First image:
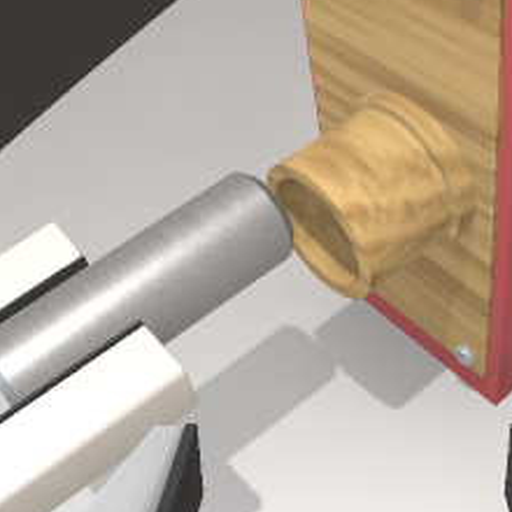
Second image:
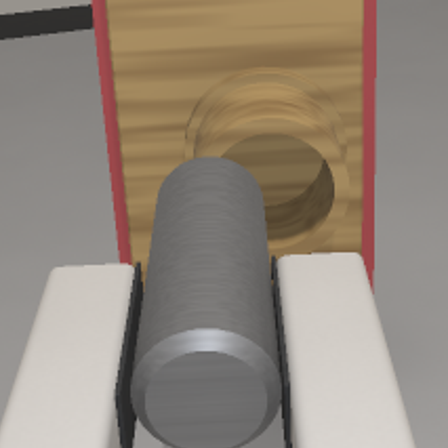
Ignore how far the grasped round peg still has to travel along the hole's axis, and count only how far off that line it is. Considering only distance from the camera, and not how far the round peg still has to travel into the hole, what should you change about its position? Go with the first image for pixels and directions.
Move it closer to the camera
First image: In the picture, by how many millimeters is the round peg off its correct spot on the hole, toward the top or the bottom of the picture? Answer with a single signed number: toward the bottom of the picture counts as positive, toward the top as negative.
-9.0 mm
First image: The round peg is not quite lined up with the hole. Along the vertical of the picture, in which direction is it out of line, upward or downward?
Upward
